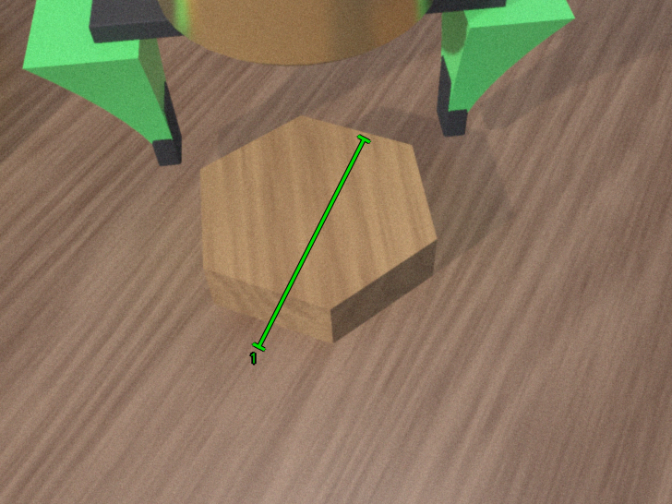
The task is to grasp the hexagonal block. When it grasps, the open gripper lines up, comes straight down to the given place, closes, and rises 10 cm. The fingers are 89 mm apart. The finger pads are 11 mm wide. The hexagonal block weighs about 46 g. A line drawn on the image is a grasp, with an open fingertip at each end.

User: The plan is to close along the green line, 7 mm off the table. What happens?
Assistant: It's held firmly, and lifts cleanly.
